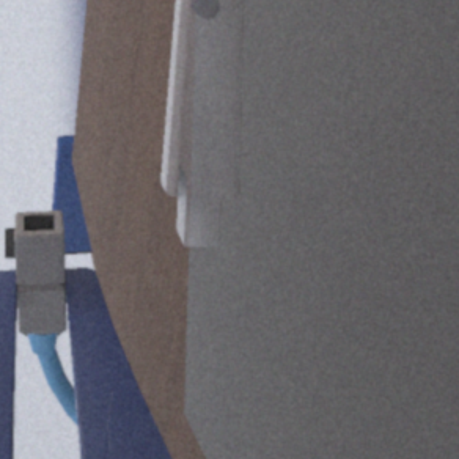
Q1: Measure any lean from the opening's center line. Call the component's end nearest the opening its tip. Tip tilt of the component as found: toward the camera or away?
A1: As found, the tip is tilted 2° toward the camera.
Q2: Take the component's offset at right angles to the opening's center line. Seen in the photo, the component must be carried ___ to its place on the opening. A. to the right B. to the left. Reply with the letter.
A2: B
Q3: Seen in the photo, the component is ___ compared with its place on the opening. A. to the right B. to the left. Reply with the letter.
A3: A
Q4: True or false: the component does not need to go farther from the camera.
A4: False
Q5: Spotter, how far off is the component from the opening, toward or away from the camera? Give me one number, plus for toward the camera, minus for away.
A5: +12.2 mm
